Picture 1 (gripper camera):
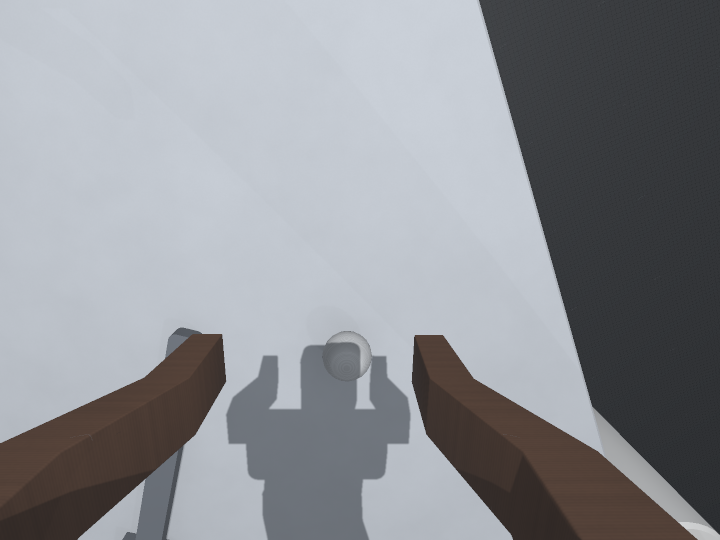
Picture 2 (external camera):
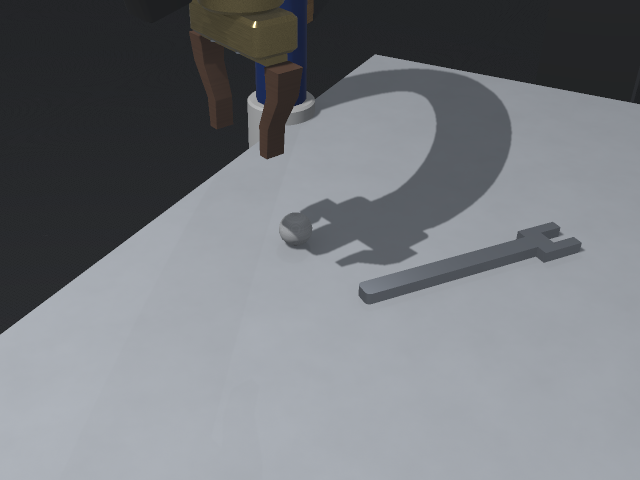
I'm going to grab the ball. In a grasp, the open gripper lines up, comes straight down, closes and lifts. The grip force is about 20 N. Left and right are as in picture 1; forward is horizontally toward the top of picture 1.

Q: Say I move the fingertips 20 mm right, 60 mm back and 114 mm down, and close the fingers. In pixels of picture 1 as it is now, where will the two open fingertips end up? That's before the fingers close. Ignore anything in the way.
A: (318, 356) and (413, 356)

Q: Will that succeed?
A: Yes

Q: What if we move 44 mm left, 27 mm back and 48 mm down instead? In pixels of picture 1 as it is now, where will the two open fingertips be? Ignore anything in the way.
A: (166, 362) and (300, 362)

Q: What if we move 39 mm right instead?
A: (344, 357) and (530, 358)

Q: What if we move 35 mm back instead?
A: (233, 447) and (409, 447)

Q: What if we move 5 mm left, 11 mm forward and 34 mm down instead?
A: (235, 293) and (388, 294)

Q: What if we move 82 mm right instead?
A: (472, 355) and (655, 356)

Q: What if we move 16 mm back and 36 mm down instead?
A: (254, 351) and (398, 352)

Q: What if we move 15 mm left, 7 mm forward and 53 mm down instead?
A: (226, 287) and (363, 288)

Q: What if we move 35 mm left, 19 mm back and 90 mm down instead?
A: (215, 311) and (325, 312)
